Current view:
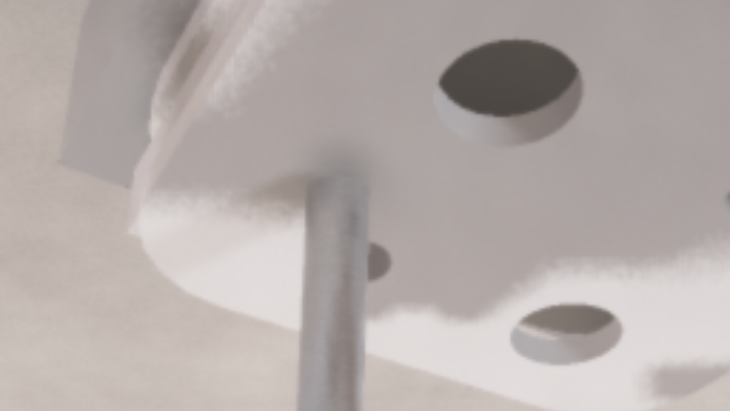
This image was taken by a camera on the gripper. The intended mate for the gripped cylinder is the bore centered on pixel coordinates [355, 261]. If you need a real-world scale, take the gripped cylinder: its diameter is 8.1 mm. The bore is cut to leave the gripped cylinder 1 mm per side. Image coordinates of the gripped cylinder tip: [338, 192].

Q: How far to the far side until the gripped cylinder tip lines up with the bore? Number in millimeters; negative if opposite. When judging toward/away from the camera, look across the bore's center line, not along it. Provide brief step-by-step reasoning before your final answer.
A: Tip at [338, 192], bore at [355, 261]
Gap along the axis ≈ 2.0 mm
Pushed straight in, it lands at [338, 179]
Its miss has a component of 81.9 px to the near side
Scale that way ≈ 4.78 px/mm
Offset = 81.9 / 4.78 = 17.1 mm
Answer: 17.1
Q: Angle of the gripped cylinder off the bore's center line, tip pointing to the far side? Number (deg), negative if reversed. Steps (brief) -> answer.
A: Tip at [338, 192]
20 mm back along its center line: [332, 341]
If it were straight, that would be at [334, 326]
The difference has a component of 18.1 px to the far side
At about 4.6 px/mm, that's 18.1 / 4.6 = 3.9 mm
Its rear end leans asin(3.9 / 20) = 11° that way, so its tip points to the near side
Answer: -11
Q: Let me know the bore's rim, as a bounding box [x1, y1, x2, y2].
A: [320, 239, 391, 283]
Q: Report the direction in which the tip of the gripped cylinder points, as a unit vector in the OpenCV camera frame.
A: [0.03, -0.97, 0.24]
